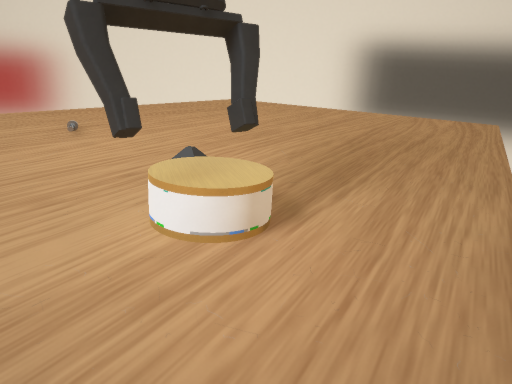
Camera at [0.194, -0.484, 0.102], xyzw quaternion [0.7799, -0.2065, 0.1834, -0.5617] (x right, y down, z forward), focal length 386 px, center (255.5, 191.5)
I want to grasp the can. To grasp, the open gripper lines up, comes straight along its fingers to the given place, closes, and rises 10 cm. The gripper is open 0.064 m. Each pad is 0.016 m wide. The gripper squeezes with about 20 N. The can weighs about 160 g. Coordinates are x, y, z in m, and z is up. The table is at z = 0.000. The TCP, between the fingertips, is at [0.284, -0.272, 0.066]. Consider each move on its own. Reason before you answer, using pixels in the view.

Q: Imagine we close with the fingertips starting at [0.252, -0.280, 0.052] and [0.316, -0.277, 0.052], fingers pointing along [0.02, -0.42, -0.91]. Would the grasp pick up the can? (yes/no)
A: Open fingertips: [142, 161] and [242, 153]
Their height above the table: 0.052 m
Way in: clear.
Between the pads: nothing. They close 0.015 m short of it.
Answer: no

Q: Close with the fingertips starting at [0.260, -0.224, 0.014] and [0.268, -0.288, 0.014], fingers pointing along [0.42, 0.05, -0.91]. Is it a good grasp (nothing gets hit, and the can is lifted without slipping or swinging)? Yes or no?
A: Open fingertips: [132, 196] and [177, 227]
Their height above the table: 0.014 m
Way in: clear.
The fingers overlap it by 0.013 m from their tips.
They meet a corner or a slope.
That's too steep for friction to hold.
Answer: No
